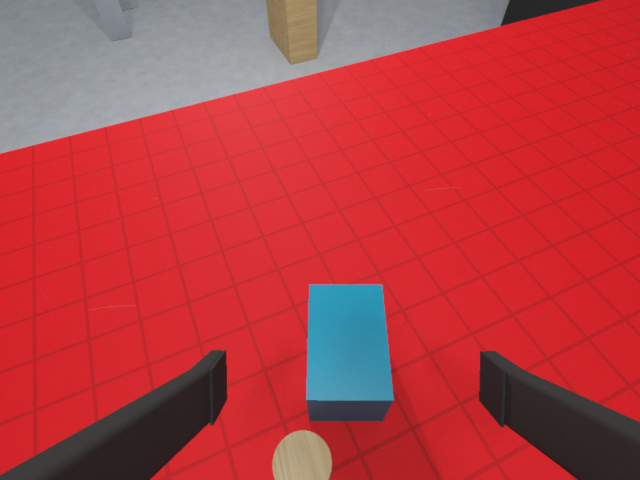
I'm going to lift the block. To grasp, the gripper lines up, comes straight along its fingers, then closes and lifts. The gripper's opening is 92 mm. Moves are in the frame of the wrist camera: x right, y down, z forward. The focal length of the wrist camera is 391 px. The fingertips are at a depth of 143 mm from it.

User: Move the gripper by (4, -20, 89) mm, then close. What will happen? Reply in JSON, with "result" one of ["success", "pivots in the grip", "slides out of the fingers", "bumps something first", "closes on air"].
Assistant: {"result": "closes on air"}
